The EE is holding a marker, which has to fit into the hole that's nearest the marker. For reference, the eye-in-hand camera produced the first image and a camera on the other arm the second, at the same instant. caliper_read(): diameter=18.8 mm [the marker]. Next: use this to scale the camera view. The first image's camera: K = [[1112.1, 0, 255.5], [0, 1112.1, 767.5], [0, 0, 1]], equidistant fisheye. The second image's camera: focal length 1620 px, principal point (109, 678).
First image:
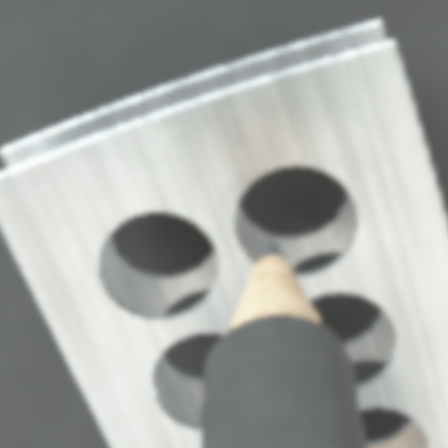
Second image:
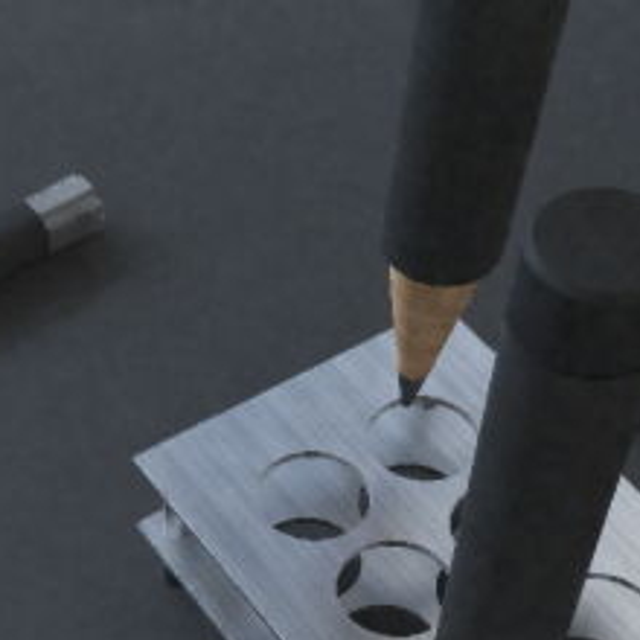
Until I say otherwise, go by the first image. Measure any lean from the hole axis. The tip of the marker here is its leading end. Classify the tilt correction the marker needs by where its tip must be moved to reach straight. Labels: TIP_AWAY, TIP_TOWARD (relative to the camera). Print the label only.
TIP_AWAY

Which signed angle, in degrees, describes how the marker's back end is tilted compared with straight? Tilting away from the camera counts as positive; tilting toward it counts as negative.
+4°

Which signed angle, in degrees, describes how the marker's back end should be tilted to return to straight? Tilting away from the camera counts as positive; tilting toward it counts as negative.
-4°

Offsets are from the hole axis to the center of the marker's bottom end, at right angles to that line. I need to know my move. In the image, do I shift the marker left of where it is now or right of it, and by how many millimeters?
Right of it, 4.3 mm
